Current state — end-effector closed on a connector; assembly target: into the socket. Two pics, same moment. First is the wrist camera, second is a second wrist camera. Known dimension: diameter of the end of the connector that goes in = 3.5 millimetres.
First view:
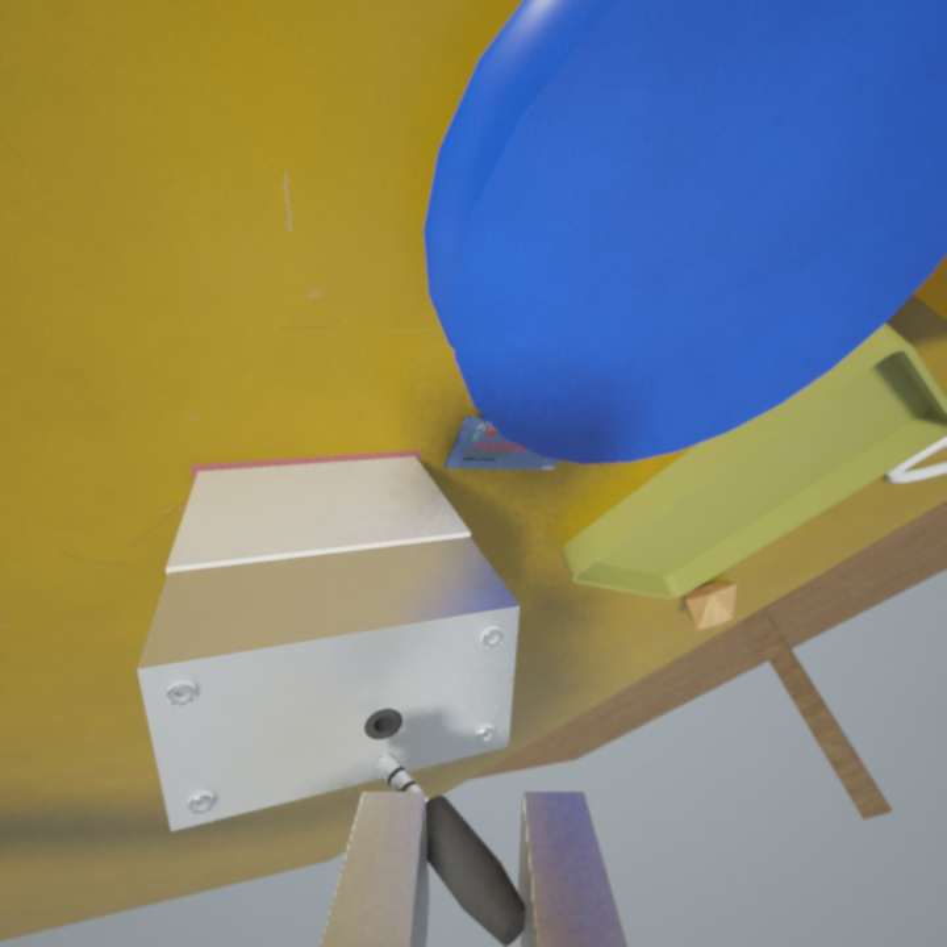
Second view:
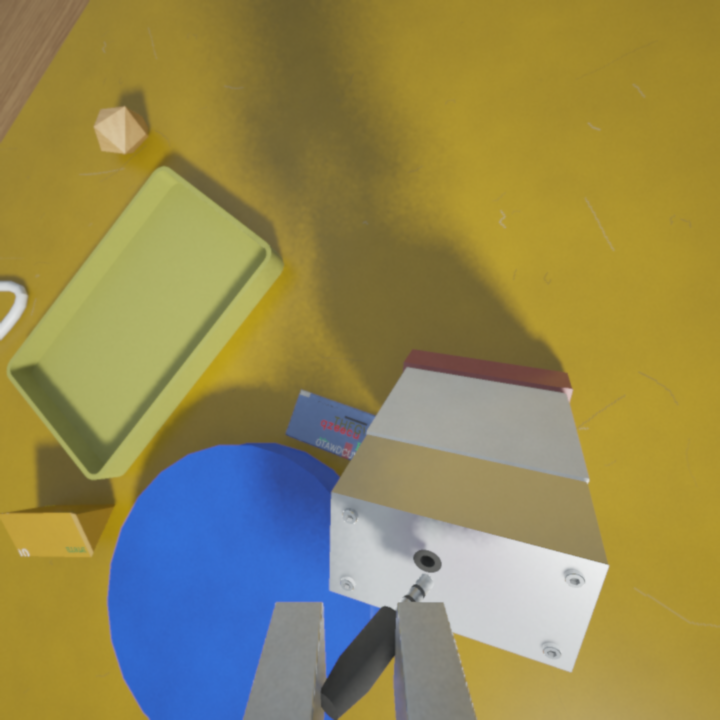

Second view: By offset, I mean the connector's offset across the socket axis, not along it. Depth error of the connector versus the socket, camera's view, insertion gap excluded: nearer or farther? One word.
nearer
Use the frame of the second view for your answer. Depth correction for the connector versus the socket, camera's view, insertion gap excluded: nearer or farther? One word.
farther
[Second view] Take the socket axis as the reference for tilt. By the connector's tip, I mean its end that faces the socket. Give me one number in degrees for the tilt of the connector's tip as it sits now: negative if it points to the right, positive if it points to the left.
-20°
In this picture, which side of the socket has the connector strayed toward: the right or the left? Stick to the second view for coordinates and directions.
It has strayed toward the right.
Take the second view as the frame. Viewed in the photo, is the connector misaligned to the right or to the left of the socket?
Right
